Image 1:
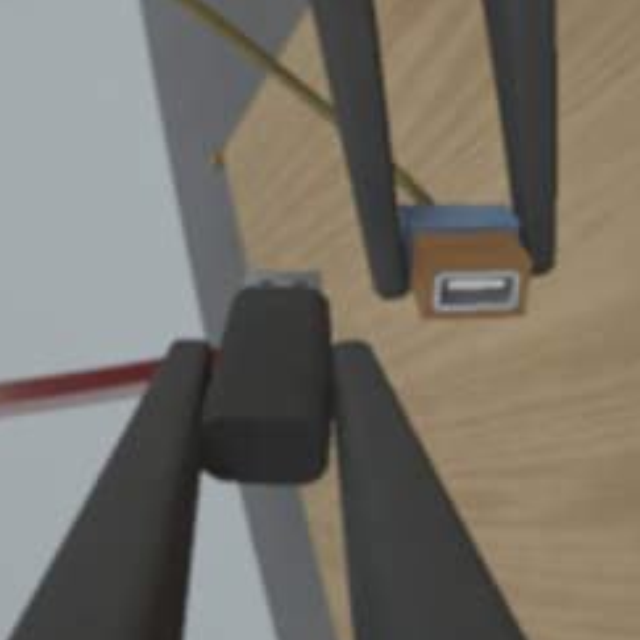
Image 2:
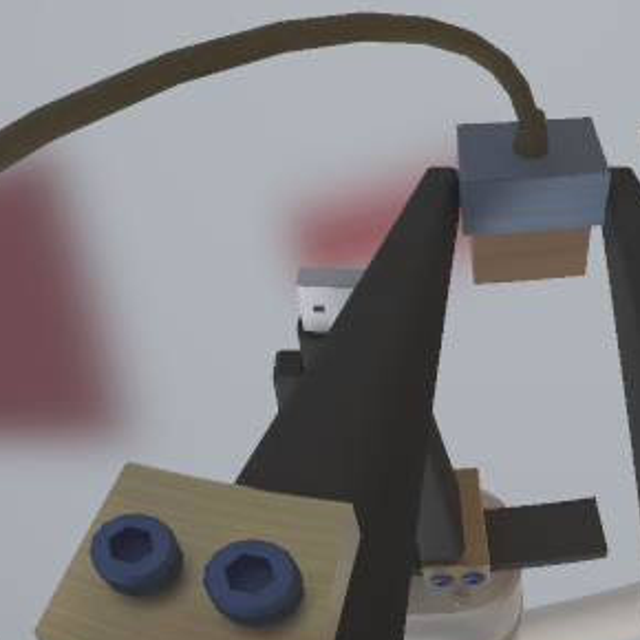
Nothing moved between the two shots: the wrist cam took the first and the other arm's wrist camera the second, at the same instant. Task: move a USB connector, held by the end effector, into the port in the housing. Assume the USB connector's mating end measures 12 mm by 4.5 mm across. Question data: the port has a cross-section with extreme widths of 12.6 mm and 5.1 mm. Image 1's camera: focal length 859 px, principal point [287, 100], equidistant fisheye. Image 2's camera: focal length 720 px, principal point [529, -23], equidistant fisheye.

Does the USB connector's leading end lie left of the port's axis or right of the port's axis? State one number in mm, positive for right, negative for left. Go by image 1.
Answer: -30
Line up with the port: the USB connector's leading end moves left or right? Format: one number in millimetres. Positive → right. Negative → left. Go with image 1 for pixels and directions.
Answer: 30
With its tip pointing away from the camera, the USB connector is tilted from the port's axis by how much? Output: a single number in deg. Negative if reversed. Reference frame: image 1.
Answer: 5
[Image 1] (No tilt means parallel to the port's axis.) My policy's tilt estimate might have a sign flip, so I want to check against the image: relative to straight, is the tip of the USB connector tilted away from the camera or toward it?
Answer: The tip is tilted away from the camera.
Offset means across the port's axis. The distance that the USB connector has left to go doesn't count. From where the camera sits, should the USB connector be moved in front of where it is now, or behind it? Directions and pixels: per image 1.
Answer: behind
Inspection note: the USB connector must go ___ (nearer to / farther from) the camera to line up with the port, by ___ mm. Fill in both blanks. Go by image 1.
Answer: Farther from, 11 mm
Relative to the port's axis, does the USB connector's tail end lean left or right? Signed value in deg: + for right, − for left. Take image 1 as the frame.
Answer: -2
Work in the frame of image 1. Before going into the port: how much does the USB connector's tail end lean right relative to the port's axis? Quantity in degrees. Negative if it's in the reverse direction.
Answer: -2
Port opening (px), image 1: [476, 291]
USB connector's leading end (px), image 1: [284, 283]
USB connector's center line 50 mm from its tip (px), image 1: [263, 450]
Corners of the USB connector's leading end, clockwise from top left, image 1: [247, 268], [322, 271], [321, 296], [247, 294]
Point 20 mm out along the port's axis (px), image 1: [505, 350]
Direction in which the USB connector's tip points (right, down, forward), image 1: [0.04, -0.17, 0.98]
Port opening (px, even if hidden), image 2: [525, 257]
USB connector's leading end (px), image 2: [332, 276]
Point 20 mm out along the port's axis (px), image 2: [522, 327]
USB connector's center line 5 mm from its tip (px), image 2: [335, 297]
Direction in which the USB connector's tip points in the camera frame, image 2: [0.08, -0.93, -0.36]
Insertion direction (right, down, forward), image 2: [0.03, -0.90, -0.43]
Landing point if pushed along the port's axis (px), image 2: [332, 274]
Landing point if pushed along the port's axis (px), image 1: [284, 281]
